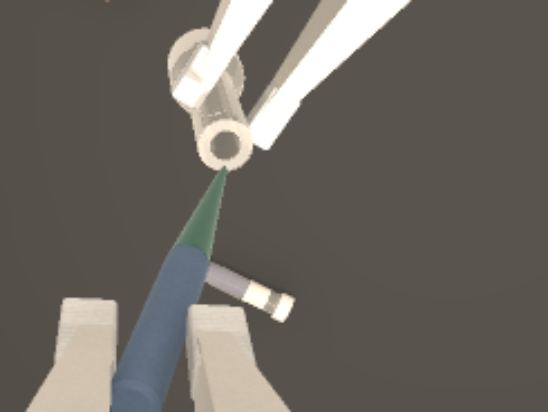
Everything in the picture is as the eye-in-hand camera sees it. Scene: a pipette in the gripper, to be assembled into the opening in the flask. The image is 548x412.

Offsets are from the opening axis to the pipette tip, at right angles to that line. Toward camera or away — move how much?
4.7 mm away from the camera.

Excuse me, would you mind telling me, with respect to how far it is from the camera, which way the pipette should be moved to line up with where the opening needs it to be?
Farther from the camera

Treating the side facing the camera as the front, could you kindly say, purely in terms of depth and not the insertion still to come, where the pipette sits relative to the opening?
In front of it

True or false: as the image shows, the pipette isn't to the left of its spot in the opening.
False

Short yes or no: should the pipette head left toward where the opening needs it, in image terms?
No

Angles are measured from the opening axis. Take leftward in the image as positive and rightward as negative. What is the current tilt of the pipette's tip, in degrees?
-12°

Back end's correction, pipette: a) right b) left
a

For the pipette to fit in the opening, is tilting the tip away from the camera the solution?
No

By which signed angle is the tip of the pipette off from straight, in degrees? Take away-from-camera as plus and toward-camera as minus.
+5°

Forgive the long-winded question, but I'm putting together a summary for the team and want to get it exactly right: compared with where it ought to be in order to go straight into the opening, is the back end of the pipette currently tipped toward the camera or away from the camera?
Toward
